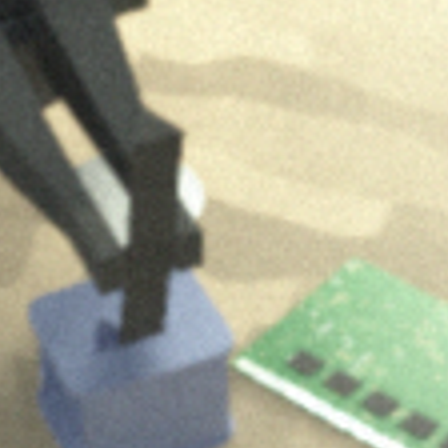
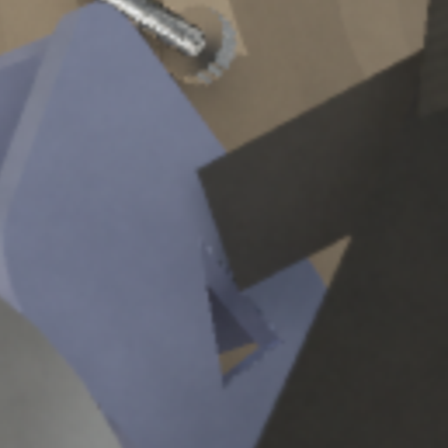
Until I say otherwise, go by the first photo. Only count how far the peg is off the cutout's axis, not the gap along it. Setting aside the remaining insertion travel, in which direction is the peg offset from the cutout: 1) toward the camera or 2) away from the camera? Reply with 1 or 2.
1

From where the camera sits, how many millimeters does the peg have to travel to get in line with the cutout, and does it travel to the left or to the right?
7.3 mm, to the left

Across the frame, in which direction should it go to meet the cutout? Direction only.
left

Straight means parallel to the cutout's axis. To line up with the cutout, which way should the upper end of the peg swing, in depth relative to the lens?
Away from the lens

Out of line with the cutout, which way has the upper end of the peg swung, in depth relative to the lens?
Toward the lens

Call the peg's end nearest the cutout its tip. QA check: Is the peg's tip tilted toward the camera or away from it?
The tip is tilted 11° away from the camera.

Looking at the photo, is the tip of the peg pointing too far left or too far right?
It's pointing too far left.
